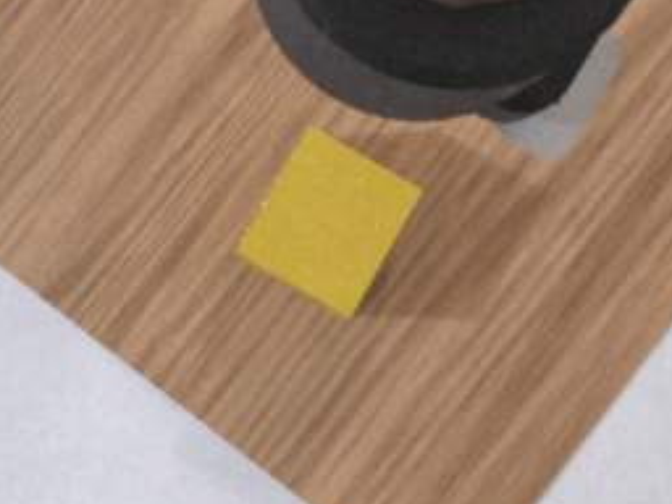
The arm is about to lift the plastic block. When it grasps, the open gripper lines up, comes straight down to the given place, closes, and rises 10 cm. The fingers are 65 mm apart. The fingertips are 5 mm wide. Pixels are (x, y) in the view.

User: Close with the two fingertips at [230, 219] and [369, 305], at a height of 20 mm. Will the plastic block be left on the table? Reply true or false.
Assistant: false
